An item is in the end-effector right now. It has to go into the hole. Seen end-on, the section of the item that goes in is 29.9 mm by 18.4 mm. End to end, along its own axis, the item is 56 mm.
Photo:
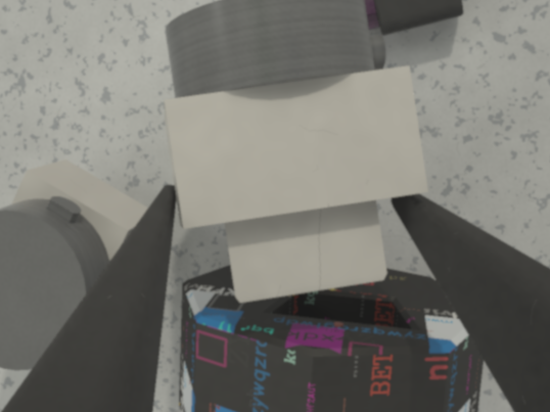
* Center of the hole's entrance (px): (342, 305)
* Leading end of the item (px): (303, 286)
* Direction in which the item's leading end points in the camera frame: [0.15, 0.99, 0.00]
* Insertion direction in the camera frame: [-0.03, 0.98, 0.19]
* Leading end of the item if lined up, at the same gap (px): (345, 265)
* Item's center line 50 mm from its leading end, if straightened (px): (319, 37)
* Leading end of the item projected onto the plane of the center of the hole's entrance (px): (300, 330)

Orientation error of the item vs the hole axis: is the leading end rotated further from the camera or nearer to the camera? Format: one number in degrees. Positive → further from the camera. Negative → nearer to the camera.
-9

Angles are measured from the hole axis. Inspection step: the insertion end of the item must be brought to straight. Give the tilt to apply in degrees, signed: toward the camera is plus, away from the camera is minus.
-9°

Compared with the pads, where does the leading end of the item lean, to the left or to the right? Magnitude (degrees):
Right, 8°

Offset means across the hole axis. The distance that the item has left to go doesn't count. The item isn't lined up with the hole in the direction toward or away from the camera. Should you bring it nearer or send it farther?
Farther

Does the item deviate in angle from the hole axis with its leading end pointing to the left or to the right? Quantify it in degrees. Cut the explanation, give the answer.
Right, 12°

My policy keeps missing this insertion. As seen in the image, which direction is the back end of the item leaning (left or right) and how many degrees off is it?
Left, 12 degrees

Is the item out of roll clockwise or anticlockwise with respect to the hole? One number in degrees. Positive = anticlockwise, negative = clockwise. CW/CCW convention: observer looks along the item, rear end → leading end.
18

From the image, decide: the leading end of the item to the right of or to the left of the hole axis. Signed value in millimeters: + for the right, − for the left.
-8.6

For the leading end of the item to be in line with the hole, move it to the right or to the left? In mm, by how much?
Right, 8.6 mm
